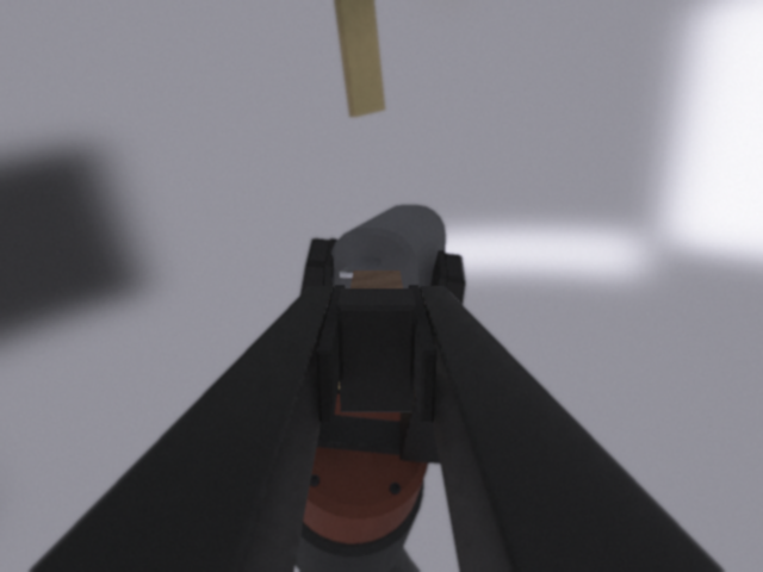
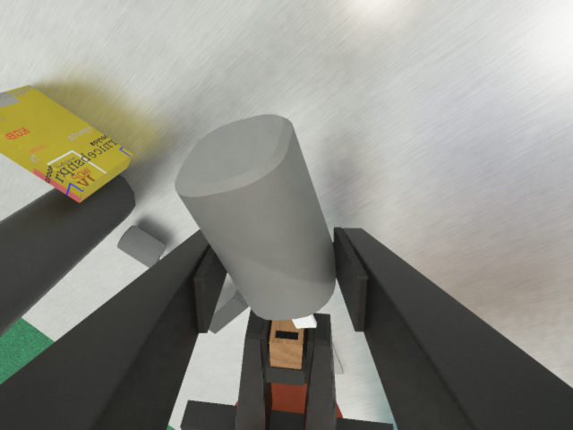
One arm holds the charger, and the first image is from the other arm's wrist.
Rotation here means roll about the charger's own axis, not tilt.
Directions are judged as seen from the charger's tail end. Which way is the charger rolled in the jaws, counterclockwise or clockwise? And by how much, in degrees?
clockwise, 8.9 degrees

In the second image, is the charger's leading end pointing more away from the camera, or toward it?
away

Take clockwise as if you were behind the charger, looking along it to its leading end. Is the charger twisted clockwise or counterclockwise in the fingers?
clockwise

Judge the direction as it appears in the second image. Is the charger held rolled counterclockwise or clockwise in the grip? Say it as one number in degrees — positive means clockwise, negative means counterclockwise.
8.9
